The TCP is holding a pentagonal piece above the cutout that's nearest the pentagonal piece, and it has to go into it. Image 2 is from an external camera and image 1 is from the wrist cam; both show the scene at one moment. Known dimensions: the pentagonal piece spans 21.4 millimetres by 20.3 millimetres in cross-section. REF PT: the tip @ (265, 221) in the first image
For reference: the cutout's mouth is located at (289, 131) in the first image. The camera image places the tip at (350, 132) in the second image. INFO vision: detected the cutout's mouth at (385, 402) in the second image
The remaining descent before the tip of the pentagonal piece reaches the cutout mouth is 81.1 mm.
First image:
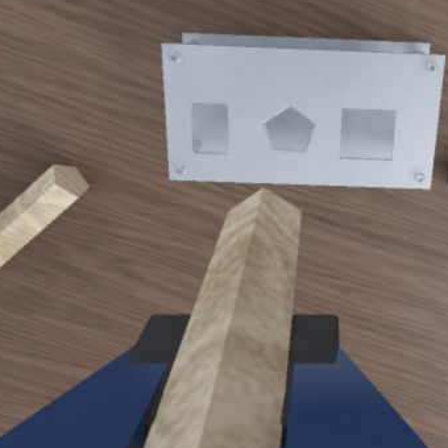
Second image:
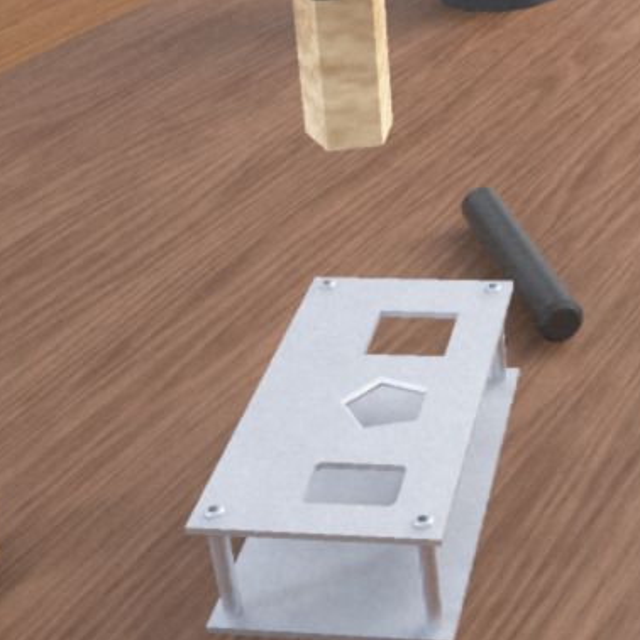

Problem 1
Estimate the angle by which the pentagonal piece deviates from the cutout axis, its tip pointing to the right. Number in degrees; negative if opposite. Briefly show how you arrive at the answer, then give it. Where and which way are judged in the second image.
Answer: Tip at (350, 132)
30 mm back along its center line: (341, 16)
If it were straight, that would be at (336, 16)
The difference has a component of 4.6 px to the right
At about 4.29 px/mm, that's 4.6 / 4.29 = 1.1 mm
Its tail end leans asin(1.1 / 30) = 2° that way, so its tip points to the left
Answer: -2
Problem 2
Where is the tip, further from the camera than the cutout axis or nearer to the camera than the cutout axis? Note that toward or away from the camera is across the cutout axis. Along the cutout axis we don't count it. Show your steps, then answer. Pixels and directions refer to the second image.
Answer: The second image: tip at (350, 132), cutout at (385, 402)
The first image: tip at (265, 221), cutout at (289, 131)
Let g be the gap along the axis, d the offset away from the second image's camera, and s the offset to the right in the second image
s ≈ -0.5 mm
In the second image it looks 66.2 mm out along the axis: 0.83 g + 0.56 d = 66.2
In the first image it looks -1.5 mm across the axis (right is positive): 0.9 d + 0.44 s = -1.5
Solving: g = 80.7 mm, d = -1.4 mm
Answer: Nearer
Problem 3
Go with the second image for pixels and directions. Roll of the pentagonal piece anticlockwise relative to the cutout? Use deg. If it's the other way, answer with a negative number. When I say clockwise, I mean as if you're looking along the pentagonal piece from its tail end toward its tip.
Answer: 3
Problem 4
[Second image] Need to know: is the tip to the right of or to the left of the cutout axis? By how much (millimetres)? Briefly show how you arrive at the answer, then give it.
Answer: Tip at (350, 132), cutout at (385, 402)
Gap along the axis ≈ 81.1 mm
Pushed straight in, it lands at (383, 405)
Its miss has a component of 1.9 px to the left
Scale that way ≈ 3.7 px/mm
Offset = 1.9 / 3.7 = 0.5 mm
Answer: 0.5 mm left
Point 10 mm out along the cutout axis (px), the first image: (287, 139)
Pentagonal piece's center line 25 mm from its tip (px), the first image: (254, 274)
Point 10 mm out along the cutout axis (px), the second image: (381, 371)
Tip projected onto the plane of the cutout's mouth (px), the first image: (285, 131)
